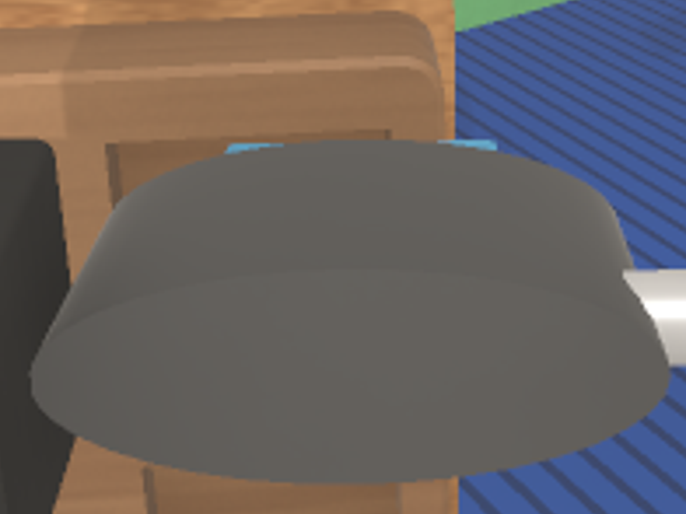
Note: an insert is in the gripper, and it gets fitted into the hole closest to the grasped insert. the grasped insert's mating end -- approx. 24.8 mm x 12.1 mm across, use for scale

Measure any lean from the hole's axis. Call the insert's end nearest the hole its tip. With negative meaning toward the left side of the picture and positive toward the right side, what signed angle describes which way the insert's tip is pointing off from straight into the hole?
+4°
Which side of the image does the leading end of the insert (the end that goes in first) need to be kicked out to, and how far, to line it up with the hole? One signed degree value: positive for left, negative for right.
4°
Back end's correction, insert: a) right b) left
a
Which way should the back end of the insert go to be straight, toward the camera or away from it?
Away from the camera, by 7°.
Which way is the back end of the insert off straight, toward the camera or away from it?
Toward the camera, by 7°.
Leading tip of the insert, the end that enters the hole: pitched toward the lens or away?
Away
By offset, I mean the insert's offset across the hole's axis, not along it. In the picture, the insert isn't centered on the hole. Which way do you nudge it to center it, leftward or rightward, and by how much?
Leftward, 10.7 mm
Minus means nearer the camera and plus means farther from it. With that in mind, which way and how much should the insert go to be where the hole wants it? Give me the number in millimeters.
+3.4 mm
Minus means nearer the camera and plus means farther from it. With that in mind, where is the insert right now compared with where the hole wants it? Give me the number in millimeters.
-3.4 mm
